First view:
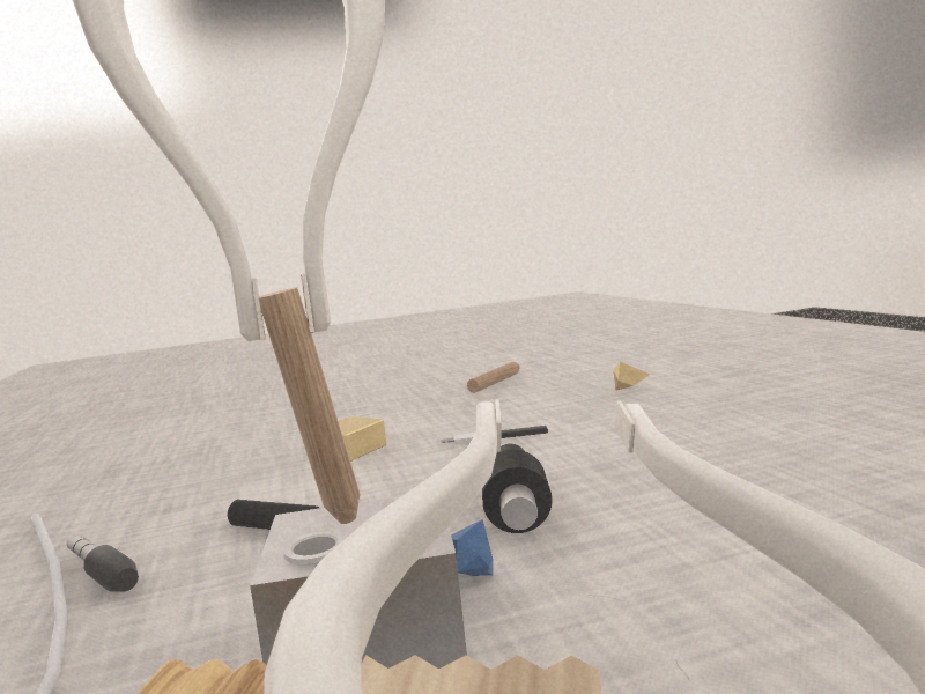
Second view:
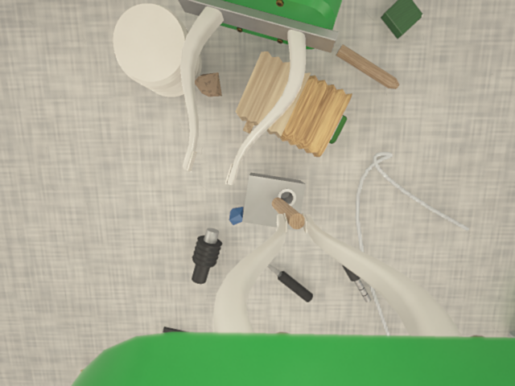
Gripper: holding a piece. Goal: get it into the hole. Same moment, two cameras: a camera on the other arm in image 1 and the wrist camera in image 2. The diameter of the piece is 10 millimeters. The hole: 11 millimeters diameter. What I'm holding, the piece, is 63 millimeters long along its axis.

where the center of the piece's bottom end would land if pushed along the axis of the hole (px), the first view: (349, 532)
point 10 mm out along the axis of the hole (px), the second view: (288, 200)
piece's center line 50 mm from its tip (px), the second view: (291, 216)

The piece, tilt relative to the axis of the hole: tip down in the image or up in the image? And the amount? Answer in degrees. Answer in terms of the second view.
0 degrees
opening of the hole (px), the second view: (287, 198)
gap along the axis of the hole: 3.6 mm
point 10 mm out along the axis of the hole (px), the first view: (309, 508)
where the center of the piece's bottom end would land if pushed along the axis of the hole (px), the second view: (275, 201)
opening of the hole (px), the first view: (314, 544)
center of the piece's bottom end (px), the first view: (348, 519)

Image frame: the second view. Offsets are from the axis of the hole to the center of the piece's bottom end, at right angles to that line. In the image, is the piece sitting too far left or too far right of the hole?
Left

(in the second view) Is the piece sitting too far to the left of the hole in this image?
Yes
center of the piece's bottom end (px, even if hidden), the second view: (276, 202)

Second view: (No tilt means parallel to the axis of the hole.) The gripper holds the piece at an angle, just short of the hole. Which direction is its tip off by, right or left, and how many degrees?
Left, 9 degrees
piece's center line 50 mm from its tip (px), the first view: (292, 341)

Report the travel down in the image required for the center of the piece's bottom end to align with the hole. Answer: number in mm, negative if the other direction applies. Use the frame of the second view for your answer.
-2.8

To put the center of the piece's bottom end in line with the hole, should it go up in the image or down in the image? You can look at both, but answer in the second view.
up

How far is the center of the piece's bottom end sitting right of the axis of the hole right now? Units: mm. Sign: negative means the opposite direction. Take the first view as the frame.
9.5

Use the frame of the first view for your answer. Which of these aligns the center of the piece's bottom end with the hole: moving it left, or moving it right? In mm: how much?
left, 9.5 mm
